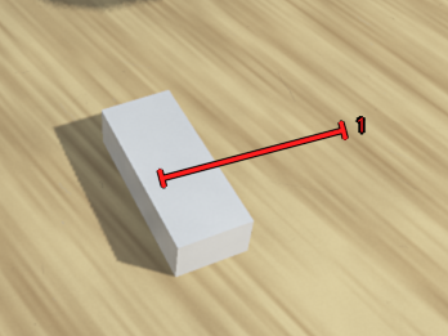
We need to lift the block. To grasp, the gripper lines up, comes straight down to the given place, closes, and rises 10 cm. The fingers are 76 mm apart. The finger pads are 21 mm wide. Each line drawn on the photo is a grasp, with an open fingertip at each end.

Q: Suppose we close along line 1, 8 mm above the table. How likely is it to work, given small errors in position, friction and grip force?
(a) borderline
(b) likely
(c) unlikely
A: c
